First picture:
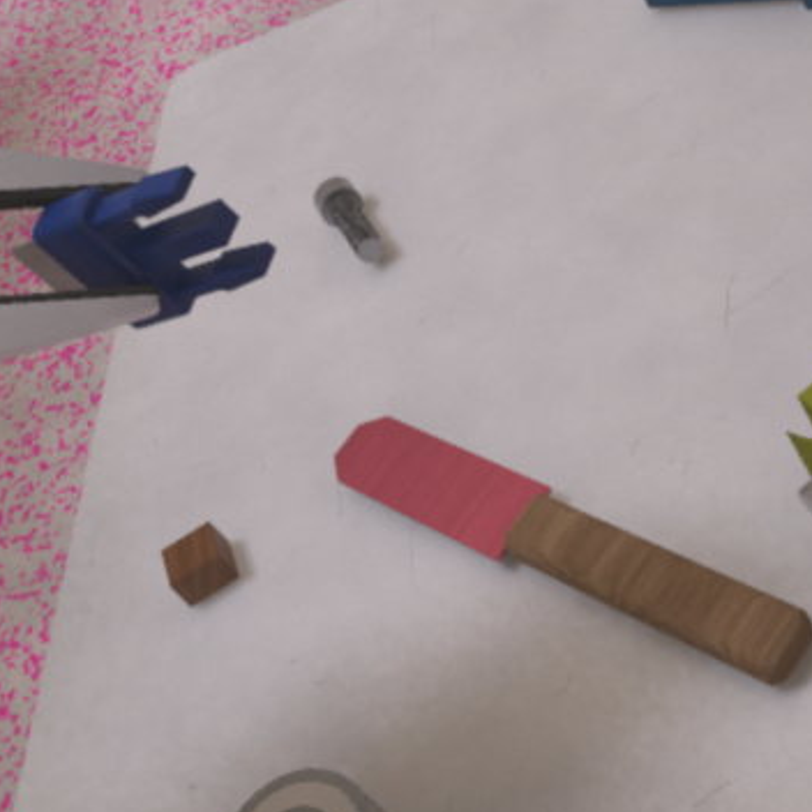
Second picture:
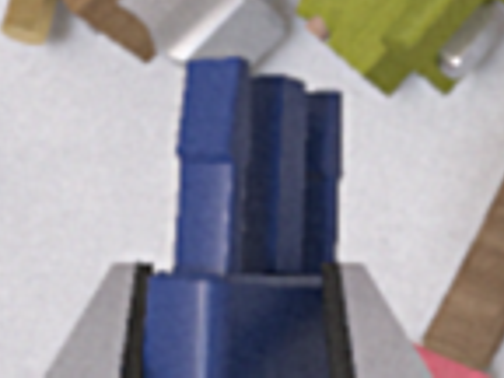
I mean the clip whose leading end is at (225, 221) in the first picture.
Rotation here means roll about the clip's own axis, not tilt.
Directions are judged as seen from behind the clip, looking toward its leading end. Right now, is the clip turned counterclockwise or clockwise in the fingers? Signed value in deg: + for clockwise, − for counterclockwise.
-31
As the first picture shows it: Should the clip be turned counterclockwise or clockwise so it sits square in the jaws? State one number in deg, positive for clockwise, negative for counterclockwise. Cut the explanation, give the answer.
-31
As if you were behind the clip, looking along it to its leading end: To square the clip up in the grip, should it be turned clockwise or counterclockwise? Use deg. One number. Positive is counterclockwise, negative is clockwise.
-31
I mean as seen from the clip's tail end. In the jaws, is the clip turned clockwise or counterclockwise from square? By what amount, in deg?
counterclockwise, 31 degrees
